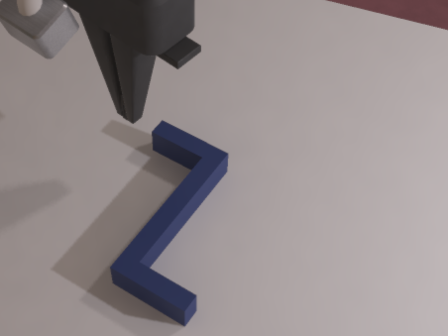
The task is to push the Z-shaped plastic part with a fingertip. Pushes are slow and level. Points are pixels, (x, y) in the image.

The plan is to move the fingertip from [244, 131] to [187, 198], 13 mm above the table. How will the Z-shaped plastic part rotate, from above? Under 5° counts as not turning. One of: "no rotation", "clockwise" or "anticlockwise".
no rotation
